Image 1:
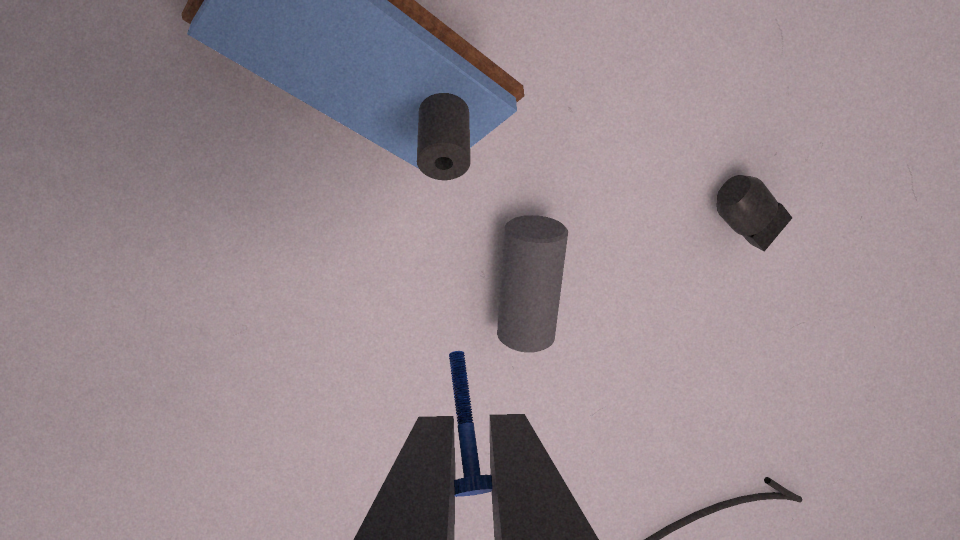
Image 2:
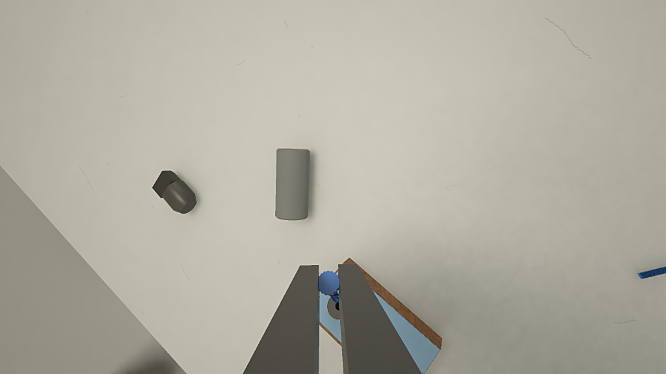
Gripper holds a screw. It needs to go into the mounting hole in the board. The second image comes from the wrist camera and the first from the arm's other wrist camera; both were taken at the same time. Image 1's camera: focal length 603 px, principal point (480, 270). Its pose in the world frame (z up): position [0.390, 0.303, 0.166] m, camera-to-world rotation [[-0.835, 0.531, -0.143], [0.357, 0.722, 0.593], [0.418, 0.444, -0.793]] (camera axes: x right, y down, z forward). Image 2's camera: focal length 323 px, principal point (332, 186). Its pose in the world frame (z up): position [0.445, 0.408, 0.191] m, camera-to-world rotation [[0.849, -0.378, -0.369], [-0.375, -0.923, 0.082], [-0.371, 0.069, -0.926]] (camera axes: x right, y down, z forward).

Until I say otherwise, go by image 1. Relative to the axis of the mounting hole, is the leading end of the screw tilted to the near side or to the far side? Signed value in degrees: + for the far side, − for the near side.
-7

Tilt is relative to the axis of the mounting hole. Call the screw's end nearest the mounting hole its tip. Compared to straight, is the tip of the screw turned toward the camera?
Yes

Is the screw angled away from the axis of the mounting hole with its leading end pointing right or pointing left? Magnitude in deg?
Left, 7 degrees

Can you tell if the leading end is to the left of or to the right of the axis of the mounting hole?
Right

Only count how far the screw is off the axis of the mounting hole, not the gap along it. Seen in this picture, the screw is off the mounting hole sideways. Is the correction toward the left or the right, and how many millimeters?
Toward the left, 2.6 mm
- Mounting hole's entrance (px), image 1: (443, 163)
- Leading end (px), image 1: (456, 353)
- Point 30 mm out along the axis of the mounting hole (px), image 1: (443, 273)
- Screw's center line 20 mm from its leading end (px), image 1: (470, 464)
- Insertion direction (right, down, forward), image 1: [-0.03, -0.84, 0.55]
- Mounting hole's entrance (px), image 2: (339, 306)
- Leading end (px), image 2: (336, 298)
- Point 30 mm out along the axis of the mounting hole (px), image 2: (341, 301)
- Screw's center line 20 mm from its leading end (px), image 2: (330, 285)
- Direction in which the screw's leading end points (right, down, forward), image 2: [0.10, 0.50, 0.86]
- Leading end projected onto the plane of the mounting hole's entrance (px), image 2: (334, 306)
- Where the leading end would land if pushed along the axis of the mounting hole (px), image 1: (455, 163)
